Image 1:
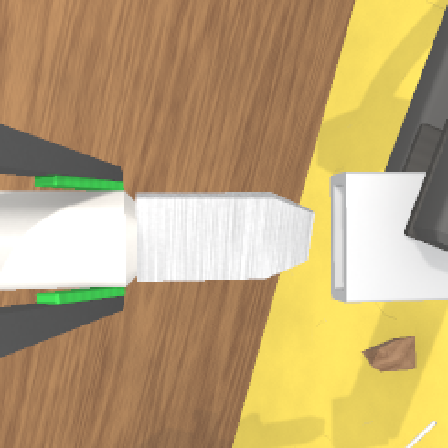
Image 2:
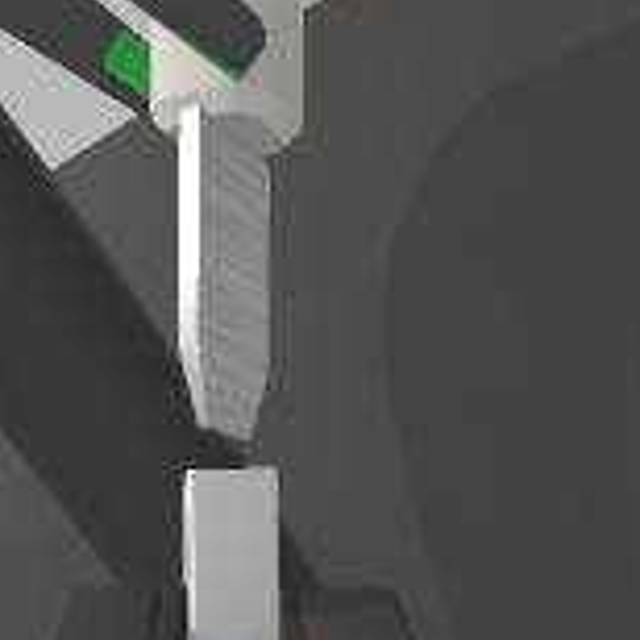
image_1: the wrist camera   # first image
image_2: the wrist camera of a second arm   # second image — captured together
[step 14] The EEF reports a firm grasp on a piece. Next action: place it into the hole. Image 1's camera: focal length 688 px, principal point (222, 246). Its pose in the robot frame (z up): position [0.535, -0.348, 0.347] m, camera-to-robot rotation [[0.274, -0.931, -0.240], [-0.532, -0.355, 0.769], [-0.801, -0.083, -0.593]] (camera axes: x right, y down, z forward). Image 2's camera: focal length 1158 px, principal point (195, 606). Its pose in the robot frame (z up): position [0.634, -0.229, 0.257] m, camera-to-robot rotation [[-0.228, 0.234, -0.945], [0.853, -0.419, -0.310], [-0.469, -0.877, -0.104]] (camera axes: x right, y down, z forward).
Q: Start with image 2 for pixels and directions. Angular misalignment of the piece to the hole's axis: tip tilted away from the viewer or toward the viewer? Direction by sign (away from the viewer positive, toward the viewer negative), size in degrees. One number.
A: -0.1

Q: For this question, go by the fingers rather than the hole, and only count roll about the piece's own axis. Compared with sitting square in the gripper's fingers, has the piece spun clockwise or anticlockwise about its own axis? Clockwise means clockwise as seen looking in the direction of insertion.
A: clockwise

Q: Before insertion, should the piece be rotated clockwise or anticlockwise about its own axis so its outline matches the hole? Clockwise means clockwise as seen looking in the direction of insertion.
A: anticlockwise
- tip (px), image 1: (310, 236)
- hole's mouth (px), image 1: (338, 237)
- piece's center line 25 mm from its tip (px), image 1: (175, 237)
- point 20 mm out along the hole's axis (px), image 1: (232, 238)
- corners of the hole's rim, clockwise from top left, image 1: (334, 186), (341, 184), (342, 289), (334, 287)
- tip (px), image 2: (225, 433)
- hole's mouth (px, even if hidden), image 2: (225, 483)
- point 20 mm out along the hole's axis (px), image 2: (222, 299)
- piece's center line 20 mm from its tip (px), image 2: (226, 249)
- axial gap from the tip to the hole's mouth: 5 mm
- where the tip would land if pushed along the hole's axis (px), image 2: (225, 483)
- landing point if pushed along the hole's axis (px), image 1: (338, 235)
